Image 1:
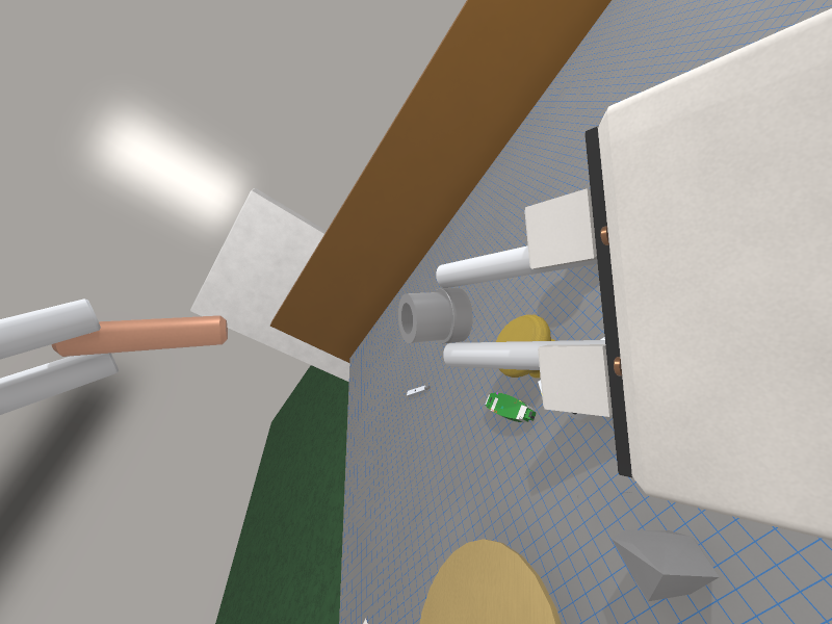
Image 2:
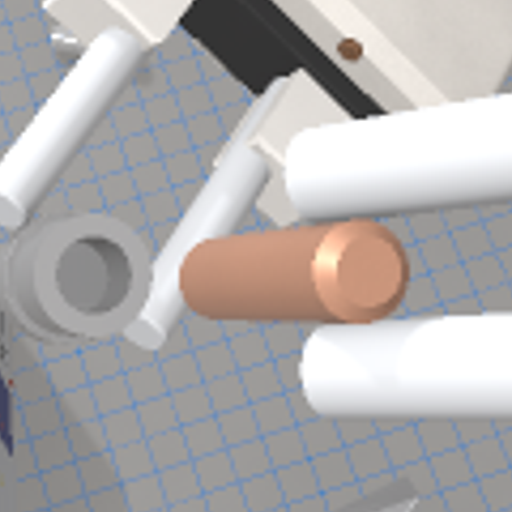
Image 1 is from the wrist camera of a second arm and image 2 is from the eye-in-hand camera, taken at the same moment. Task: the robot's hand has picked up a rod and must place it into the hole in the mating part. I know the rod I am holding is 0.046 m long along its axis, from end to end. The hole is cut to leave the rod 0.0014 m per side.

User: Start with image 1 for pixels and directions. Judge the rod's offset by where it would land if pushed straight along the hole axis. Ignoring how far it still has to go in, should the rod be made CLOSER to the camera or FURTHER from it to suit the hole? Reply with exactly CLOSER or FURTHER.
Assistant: CLOSER
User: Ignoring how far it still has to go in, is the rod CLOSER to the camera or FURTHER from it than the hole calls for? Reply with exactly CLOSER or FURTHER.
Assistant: FURTHER
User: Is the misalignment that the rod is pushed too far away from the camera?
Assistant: Yes
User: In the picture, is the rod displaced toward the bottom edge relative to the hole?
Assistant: No
